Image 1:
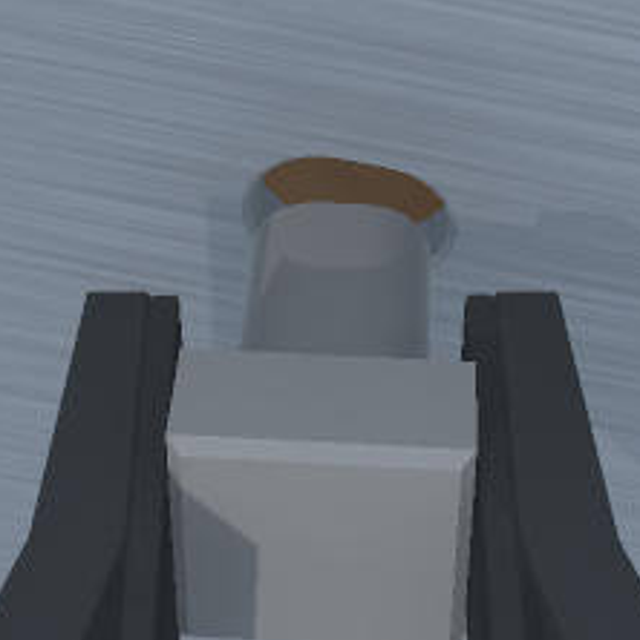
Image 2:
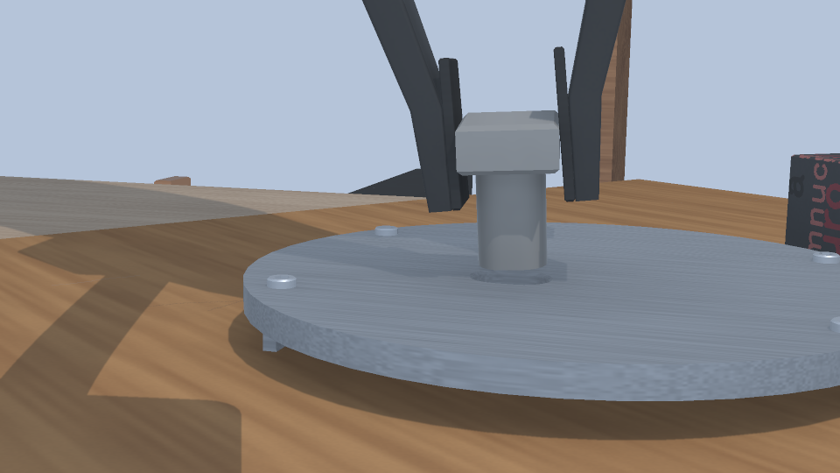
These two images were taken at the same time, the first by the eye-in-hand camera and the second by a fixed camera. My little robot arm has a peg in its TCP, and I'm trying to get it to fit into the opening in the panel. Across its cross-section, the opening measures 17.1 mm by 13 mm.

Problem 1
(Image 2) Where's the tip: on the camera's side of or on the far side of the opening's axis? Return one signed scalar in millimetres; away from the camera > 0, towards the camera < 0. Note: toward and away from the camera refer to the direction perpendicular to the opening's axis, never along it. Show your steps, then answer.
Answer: Image 2: tip at (512, 263), opening at (510, 277)
Image 1: tip at (341, 253), opening at (348, 222)
Let g be the gap along the axis, d the offset away from image 2's camera, and s the offset to the right in image 2
s ≈ 0.4 mm
In image 2 it looks 3.1 mm out along the axis: 0.98 g + 0.2 d = 3.1
In image 1 it looks 2.7 mm out along the axis: 0.72 g + 0.69 d + 0.09 s = 2.7
Solving: g = 3.0 mm, d = 0.7 mm
Final answer: 0.7

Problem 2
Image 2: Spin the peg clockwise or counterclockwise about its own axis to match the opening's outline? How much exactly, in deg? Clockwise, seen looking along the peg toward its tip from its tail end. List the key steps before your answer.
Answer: Across its tip, its midline runs from (479, 263) to (546, 262)
Matched to the opening, that would run from (479, 262) to (546, 264)
So it's rolled about 9° counterclockwise
Final answer: 9° clockwise

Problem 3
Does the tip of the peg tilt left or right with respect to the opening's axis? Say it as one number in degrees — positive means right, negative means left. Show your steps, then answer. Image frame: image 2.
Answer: Tip at (512, 263)
30 mm back along its center line: (509, 126)
If it were straight, that would be at (516, 125)
The difference has a component of 7.3 px left
At about 4.73 px/mm, that's 7.3 / 4.73 = 1.5 mm
Its tail end leans asin(1.5 / 30) = 3° that way, so its tip points right
Final answer: 3

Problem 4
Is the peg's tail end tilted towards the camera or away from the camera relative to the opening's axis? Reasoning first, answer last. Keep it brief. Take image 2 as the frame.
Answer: If it were straight, the peg would be seen about 79° from end-on
It's seen about 74° from end-on
Its tail end leans 79 - 74 = 5° towards the camera, so its tip points away from the camera
Final answer: Towards
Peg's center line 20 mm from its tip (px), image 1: (328, 431)
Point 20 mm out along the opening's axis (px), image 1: (324, 409)
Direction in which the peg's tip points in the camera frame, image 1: [0.07, -0.56, 0.83]
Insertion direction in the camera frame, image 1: [0.12, -0.63, 0.77]
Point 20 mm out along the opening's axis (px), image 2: (513, 185)
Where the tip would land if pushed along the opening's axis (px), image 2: (512, 276)
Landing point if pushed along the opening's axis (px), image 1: (344, 227)

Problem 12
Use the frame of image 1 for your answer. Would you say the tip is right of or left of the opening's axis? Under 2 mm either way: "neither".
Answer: neither
